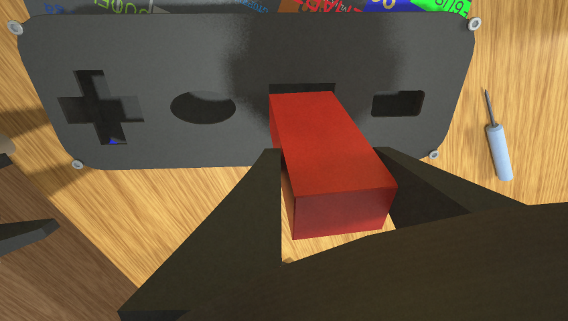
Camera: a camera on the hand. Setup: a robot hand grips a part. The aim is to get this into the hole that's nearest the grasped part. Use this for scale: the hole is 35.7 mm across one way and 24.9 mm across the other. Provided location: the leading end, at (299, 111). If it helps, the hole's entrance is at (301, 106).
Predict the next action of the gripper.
Swing the part's rear end 3° to the left and 11° toward the viewer, pivoting on its leading end. Move the part 2 mm to the right. Then push it straight in.

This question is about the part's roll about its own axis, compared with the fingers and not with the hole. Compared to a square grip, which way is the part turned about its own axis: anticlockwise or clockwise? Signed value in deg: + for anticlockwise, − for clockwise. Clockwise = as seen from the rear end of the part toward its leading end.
-1

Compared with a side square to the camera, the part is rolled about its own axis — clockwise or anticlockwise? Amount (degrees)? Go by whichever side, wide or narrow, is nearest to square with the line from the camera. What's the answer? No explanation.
23° clockwise
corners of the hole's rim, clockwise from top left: (268, 83), (335, 82), (331, 126), (270, 127)
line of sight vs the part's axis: 30°
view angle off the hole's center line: 18°
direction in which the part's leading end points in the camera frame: [-0.15, -0.62, 0.77]
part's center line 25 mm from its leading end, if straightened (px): (305, 129)
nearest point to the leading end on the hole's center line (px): (303, 111)
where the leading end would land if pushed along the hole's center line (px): (297, 105)
